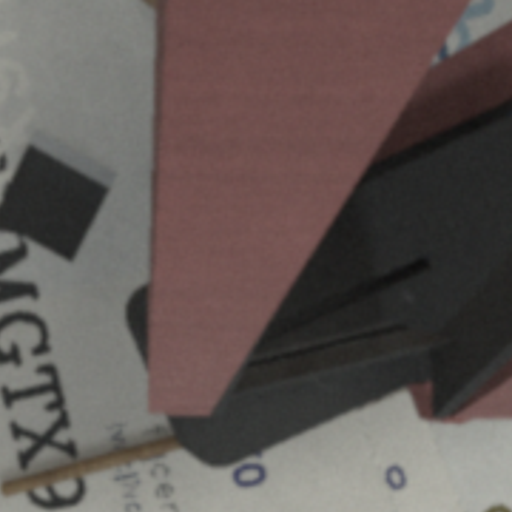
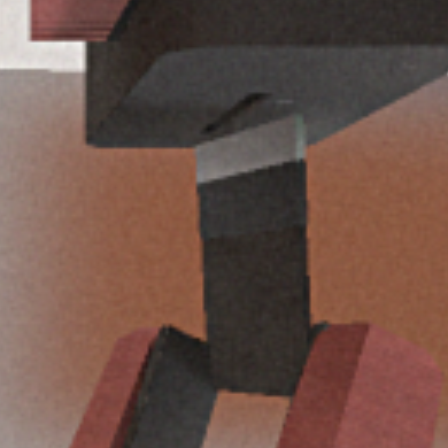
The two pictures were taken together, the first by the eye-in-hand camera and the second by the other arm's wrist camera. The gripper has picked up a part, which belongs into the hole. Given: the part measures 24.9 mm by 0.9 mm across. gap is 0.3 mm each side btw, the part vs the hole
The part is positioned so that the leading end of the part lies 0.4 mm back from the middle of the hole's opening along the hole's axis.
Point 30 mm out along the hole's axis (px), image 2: (233, 436)
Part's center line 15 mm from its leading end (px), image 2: (252, 284)
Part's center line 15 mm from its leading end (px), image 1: (312, 361)
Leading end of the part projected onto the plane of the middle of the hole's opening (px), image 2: (245, 127)
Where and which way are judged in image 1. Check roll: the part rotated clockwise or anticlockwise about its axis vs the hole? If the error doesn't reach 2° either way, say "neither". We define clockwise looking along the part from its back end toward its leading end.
Clockwise
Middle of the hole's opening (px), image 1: (330, 305)
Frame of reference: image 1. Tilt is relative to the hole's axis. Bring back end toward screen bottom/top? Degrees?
Toward screen top, 3°
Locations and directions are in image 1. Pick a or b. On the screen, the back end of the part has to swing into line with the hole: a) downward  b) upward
b
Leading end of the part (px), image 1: (287, 351)
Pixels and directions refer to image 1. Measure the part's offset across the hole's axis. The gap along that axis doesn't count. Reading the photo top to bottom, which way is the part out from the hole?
Toward the bottom
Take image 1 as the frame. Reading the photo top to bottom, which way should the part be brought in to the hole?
Toward the top
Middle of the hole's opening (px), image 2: (231, 116)
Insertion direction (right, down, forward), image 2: [0.00, -1.00, 0.04]
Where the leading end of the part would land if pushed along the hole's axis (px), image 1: (287, 351)
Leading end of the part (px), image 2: (245, 131)
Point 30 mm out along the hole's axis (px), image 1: (399, 302)
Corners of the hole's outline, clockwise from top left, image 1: (231, 344), (426, 254), (431, 266), (236, 356)
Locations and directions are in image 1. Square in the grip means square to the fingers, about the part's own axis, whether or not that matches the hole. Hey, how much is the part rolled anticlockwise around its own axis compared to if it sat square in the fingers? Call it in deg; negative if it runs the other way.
15
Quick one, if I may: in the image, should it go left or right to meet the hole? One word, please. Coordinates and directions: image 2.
left
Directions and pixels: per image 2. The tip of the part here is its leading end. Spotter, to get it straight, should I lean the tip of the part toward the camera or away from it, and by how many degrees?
Away from the camera, 2°
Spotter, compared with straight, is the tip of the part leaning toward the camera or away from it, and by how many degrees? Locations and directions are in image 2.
Toward the camera, 2°
